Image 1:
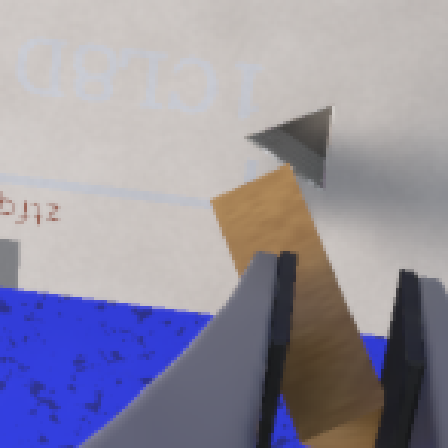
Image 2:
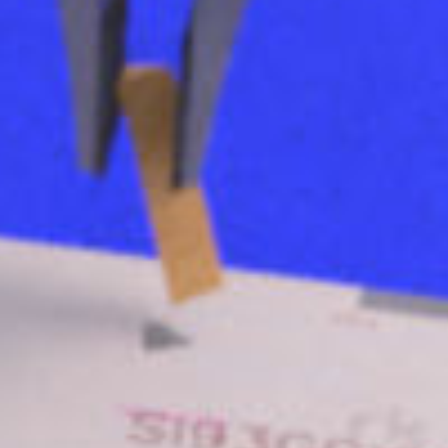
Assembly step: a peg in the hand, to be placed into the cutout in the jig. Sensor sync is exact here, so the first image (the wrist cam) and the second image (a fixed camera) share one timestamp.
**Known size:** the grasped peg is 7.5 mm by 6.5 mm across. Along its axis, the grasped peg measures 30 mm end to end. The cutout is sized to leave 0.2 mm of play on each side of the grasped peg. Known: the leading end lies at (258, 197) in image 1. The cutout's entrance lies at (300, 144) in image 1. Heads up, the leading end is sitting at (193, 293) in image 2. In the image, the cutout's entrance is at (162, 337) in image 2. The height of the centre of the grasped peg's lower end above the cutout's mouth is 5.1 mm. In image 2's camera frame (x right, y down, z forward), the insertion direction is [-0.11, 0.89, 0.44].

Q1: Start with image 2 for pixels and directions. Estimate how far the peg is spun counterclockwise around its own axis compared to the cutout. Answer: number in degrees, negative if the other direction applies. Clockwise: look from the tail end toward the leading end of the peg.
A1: -2.0
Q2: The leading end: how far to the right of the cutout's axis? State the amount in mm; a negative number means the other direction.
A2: 3
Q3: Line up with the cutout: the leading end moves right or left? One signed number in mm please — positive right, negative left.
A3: -3
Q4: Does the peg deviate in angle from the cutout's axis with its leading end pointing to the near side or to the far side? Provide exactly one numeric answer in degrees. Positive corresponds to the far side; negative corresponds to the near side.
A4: -13.6
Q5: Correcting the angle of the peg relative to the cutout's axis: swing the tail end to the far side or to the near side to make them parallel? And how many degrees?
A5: near side, 13.6 degrees
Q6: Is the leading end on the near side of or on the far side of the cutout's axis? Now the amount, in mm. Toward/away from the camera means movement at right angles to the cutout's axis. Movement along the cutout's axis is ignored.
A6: far side, 3 mm
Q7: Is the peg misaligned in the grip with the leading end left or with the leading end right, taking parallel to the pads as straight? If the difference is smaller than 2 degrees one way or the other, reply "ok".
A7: right
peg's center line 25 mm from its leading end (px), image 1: (335, 396)
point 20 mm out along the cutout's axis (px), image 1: (285, 249)
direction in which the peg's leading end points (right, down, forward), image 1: [-0.20, -0.68, 0.70]
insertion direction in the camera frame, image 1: [0.14, -0.51, 0.85]
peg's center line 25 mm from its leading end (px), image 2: (147, 107)
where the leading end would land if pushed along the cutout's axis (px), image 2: (189, 327)
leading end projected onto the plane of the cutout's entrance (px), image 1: (262, 172)
